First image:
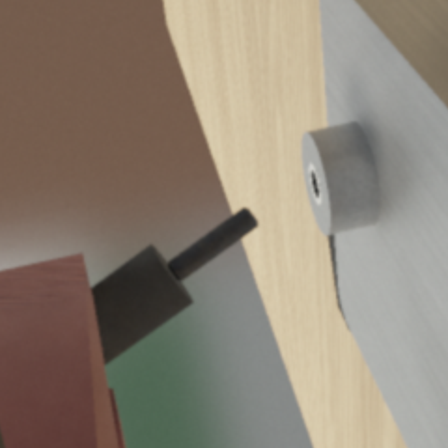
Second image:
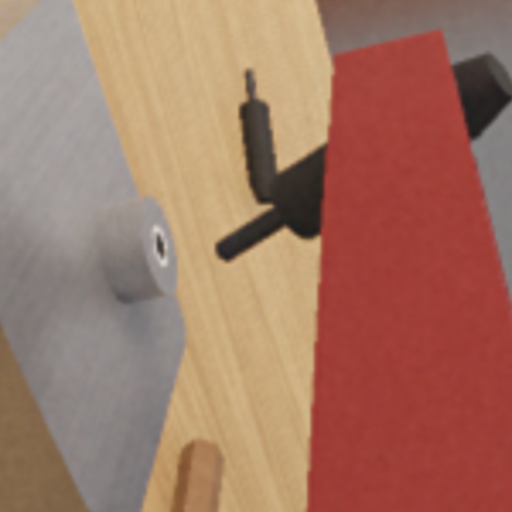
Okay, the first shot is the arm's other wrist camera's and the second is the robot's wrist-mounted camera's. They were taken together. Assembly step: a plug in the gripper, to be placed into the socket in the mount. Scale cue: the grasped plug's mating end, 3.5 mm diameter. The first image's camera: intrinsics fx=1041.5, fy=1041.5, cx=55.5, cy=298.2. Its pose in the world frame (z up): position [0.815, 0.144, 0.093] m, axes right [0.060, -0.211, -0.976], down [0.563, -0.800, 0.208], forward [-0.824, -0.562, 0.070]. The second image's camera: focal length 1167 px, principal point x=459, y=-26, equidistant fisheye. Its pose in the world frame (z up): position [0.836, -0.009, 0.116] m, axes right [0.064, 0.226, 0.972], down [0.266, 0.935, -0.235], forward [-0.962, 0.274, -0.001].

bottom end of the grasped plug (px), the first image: x=253, y=214
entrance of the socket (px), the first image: x=315, y=184
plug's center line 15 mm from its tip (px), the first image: x=166, y=277
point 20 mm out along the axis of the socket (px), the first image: x=179, y=213
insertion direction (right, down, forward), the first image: [0.98, -0.21, -0.07]
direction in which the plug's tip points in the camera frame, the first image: [0.79, -0.58, -0.18]
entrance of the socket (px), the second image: x=159, y=245
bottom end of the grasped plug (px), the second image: x=220, y=253
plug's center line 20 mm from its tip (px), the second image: x=326, y=187
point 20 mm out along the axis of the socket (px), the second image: x=287, y=218
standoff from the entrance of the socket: 10.2 mm
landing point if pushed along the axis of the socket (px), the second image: x=154, y=266
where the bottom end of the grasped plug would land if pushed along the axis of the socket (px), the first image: x=325, y=199

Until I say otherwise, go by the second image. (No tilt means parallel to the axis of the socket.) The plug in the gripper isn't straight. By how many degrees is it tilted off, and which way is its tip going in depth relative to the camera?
18°, tip away from the camera

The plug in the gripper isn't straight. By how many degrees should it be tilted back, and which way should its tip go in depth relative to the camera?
18°, tip toward the camera

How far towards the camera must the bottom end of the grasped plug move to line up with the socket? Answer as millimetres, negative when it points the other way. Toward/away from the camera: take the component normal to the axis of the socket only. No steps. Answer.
-4.7

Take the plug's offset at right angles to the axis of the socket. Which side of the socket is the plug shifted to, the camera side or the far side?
The camera side, 4.7 mm.

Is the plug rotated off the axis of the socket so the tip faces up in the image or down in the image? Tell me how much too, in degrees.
17° down

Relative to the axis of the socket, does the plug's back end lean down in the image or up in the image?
up

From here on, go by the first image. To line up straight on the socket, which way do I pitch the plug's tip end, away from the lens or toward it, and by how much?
Away from the lens, 6°
